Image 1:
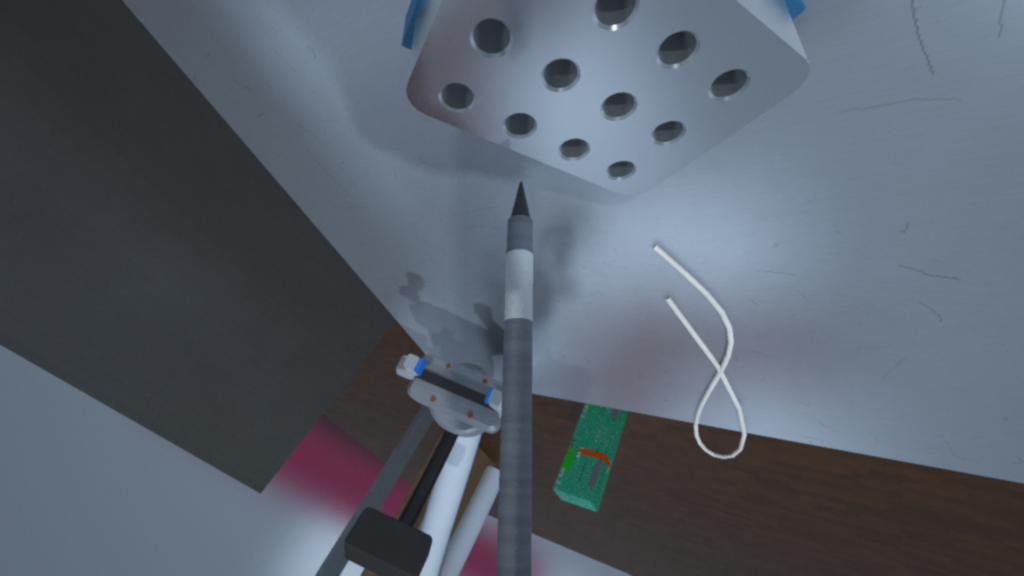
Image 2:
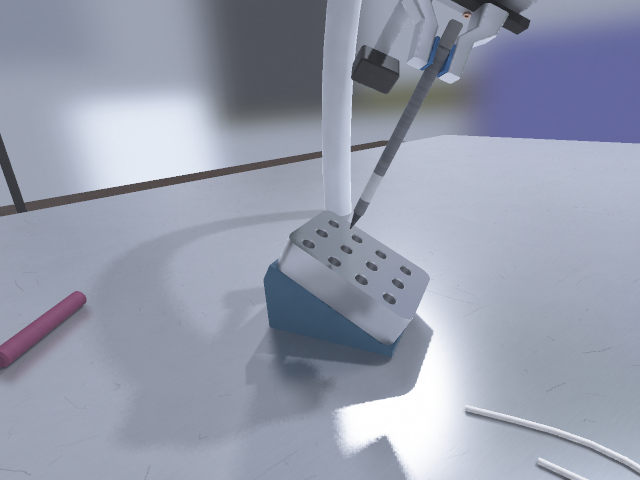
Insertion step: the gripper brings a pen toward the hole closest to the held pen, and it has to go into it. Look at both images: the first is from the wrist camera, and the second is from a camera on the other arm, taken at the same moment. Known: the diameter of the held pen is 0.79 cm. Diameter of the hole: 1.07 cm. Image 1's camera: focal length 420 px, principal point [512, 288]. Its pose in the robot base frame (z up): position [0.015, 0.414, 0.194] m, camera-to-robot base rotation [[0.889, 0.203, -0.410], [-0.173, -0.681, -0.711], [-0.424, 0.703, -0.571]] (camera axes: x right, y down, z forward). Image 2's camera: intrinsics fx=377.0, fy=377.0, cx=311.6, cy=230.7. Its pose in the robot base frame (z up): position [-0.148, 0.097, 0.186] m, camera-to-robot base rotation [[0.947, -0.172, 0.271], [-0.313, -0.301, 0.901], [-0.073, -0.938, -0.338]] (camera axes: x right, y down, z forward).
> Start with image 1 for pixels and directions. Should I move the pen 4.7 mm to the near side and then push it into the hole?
No. That move goes the wrong way. Shift the pen 4.7 mm to the far side. Then push it straight in.
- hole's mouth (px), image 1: [519, 126]
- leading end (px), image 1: [521, 182]
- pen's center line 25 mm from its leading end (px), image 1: [519, 250]
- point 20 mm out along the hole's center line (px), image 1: [520, 170]
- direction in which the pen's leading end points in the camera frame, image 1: [0.02, -0.92, 0.39]
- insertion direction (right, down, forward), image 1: [0.00, -0.92, 0.39]
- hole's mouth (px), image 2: [335, 260]
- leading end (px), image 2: [350, 228]
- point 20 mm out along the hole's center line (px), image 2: [345, 241]
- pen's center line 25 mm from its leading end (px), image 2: [364, 201]
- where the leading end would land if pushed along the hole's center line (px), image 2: [334, 257]
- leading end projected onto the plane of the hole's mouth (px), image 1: [520, 116]
